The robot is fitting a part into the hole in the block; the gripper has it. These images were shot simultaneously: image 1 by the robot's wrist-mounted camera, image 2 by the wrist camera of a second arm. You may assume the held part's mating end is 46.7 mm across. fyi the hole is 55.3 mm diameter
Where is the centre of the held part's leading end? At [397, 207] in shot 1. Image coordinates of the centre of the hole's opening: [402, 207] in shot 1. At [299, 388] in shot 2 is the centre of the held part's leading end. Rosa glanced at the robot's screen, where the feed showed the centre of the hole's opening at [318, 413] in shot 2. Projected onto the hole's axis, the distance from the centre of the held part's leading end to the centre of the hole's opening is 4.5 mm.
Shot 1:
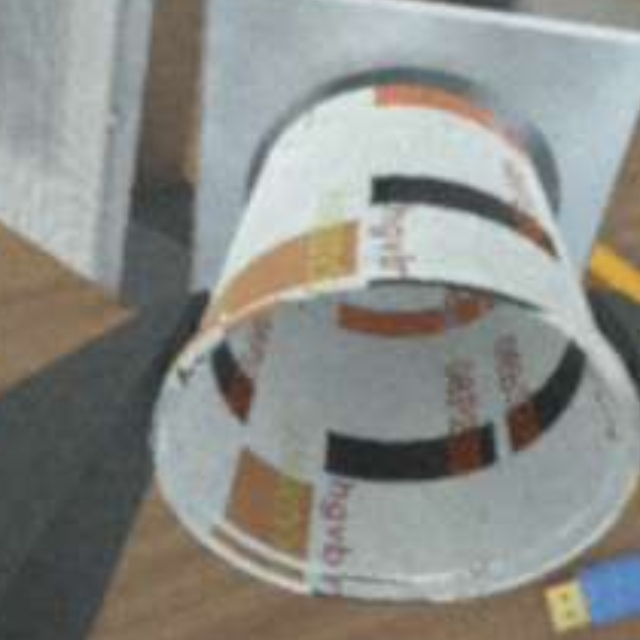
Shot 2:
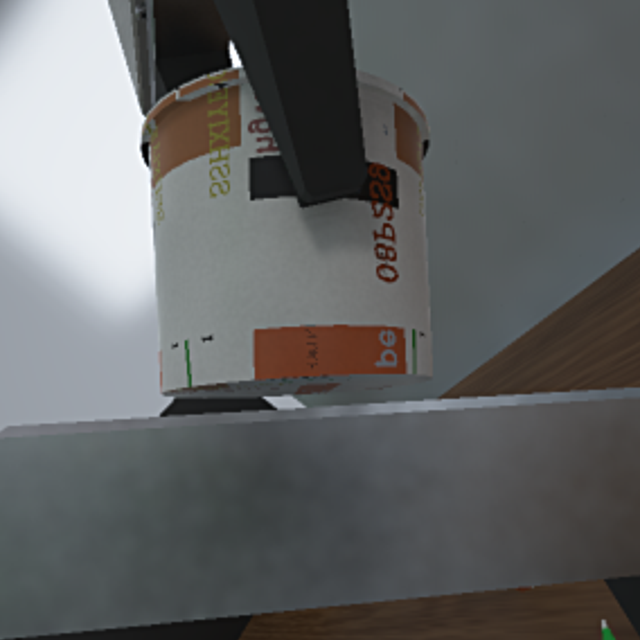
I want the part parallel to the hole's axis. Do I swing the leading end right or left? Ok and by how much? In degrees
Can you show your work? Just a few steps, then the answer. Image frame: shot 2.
Leading end at [299, 388]
30 mm back along its center line: [291, 227]
If it were straight, that would be at [290, 227]
The difference has a component of 0.3 px right
At about 5.27 px/mm, that's 0.3 / 5.27 = 0.1 mm
Its back end leans asin(0.1 / 30) = 0° that way
So: 0°

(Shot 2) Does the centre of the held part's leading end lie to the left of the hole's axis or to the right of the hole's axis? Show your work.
Leading end at [299, 388], hole at [318, 413]
Gap along the axis ≈ 4.5 mm
Pushed straight in, it lands at [300, 414]
Its miss has a component of 17.7 px left
Scale that way ≈ 5.71 px/mm
Offset = 17.7 / 5.71 = 3.1 mm
So: left

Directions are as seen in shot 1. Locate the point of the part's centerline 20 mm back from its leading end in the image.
[398, 294]

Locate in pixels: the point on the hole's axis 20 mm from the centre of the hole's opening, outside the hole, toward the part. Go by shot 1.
[404, 289]

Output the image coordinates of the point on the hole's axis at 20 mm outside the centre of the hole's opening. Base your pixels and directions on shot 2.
[311, 303]

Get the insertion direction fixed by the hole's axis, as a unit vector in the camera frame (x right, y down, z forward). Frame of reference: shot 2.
[0.06, 0.96, -0.26]

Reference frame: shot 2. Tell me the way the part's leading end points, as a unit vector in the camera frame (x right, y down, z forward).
[0.06, 0.96, -0.26]

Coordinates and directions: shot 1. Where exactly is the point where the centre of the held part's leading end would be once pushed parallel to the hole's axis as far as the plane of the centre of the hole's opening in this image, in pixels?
[397, 191]

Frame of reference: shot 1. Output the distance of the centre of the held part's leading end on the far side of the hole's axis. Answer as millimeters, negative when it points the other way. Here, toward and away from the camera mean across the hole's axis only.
-3.4
